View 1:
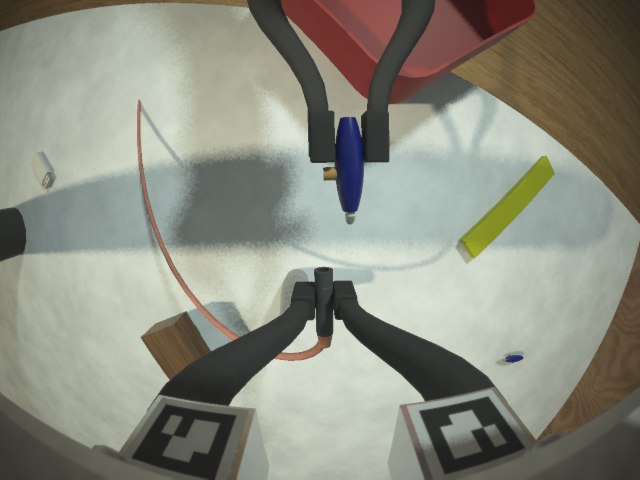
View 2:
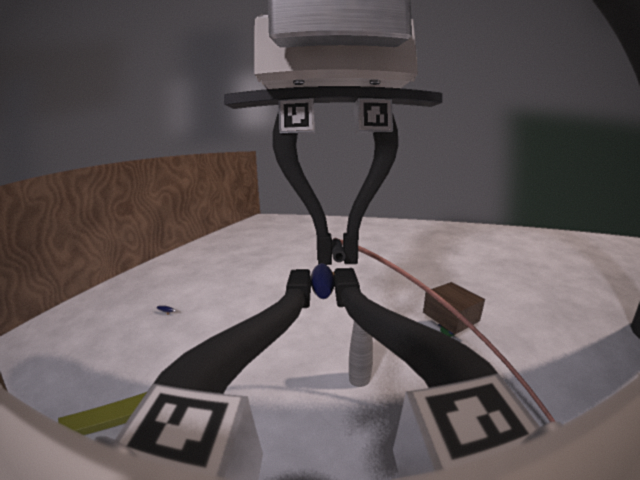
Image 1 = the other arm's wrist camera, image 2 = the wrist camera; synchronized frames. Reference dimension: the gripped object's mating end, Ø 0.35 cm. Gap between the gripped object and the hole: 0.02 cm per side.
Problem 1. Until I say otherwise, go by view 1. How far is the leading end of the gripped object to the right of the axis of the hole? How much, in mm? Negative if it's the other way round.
+9.3
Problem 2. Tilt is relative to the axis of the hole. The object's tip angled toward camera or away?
away
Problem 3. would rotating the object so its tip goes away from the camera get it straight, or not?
no
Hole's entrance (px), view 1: (323, 269)
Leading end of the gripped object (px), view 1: (350, 223)
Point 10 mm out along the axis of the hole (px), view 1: (322, 242)
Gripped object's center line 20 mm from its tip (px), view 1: (349, 163)
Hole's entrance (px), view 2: (339, 256)
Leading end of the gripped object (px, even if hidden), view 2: (321, 266)
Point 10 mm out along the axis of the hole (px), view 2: (340, 262)
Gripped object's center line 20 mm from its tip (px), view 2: (322, 279)
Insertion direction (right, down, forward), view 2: [0.00, -0.25, 0.97]
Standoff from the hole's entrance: 16.3 mm
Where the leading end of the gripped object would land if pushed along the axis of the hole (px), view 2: (321, 256)
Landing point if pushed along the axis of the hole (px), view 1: (350, 269)
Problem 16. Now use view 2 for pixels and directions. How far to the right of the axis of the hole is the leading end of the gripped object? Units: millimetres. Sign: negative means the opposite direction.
-9.1
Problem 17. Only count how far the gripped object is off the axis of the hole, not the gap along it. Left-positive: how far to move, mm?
-9.1 mm
